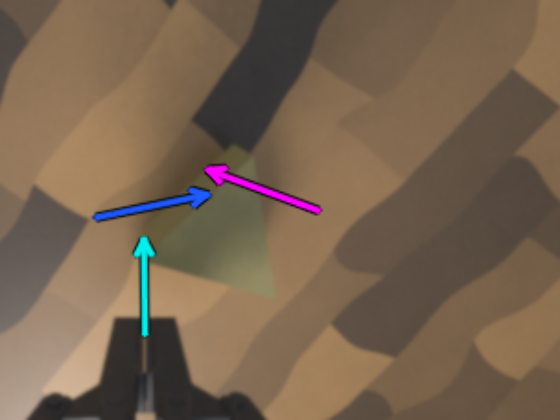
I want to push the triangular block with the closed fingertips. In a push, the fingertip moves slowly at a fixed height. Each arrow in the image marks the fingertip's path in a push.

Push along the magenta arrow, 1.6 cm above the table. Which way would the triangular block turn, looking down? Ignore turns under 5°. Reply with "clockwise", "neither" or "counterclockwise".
counterclockwise
